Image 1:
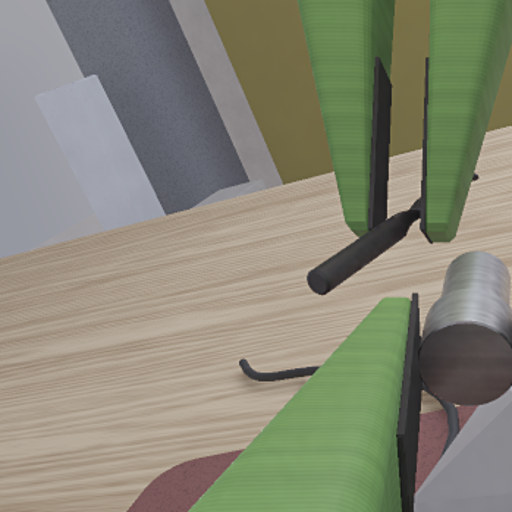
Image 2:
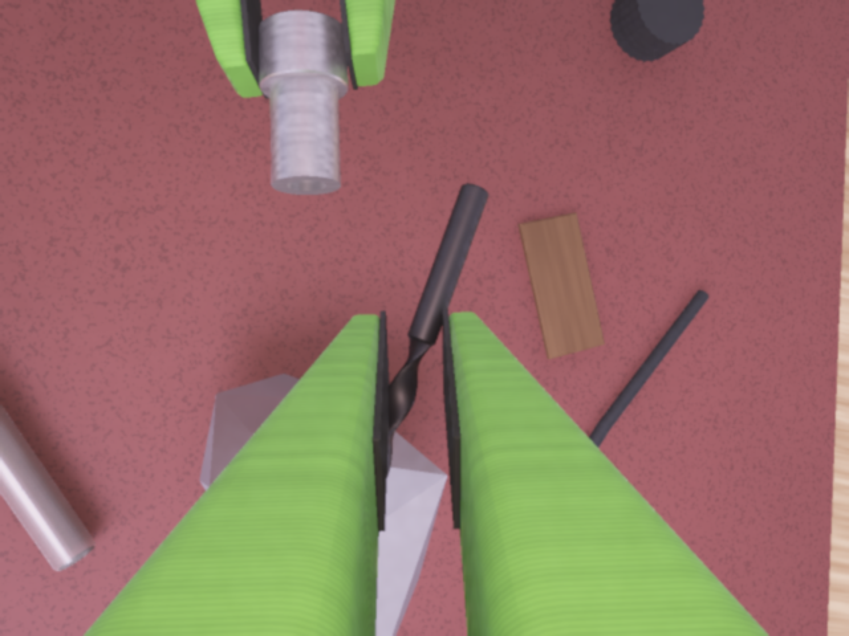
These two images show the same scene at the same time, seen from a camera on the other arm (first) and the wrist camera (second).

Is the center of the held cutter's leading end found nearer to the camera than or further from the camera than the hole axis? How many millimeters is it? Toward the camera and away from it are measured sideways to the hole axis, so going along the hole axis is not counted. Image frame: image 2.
further, 0.6 mm
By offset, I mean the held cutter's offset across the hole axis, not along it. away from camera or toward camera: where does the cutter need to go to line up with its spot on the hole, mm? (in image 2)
toward camera, 0.6 mm
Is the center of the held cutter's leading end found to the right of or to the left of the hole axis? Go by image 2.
right
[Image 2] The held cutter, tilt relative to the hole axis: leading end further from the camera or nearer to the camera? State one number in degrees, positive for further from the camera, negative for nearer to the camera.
-2
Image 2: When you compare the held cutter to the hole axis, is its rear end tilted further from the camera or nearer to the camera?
further
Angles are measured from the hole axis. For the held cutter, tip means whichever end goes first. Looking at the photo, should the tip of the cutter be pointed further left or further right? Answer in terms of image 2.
It should be pointed further left.
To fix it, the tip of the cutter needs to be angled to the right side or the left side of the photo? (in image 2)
It needs to be angled to the left side.
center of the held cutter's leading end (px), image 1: (316, 283)
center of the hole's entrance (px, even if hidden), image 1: (477, 281)
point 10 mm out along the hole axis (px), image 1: (481, 253)
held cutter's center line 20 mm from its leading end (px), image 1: (382, 237)
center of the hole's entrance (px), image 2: (306, 185)
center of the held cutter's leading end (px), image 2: (476, 188)
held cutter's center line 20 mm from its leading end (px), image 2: (431, 312)
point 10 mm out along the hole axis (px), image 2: (308, 252)
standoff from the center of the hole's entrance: 0.8 mm
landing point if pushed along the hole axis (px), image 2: (475, 182)
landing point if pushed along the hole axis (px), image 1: (315, 285)
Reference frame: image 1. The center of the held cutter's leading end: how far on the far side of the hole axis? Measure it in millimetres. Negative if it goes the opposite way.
9.1
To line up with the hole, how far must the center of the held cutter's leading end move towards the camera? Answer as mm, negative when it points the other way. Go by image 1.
9.1
